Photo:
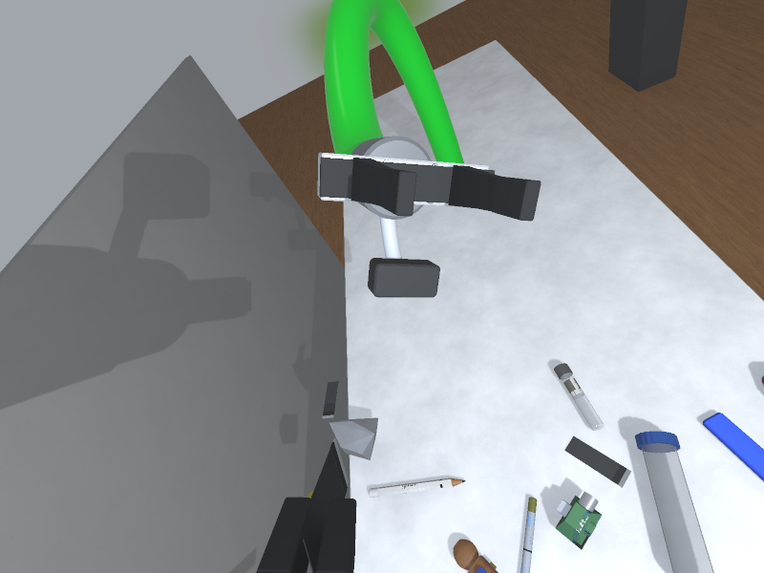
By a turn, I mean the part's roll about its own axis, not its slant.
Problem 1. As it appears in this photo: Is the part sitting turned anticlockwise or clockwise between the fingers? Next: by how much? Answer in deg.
Anticlockwise, 18.6°

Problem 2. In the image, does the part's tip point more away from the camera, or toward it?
Away
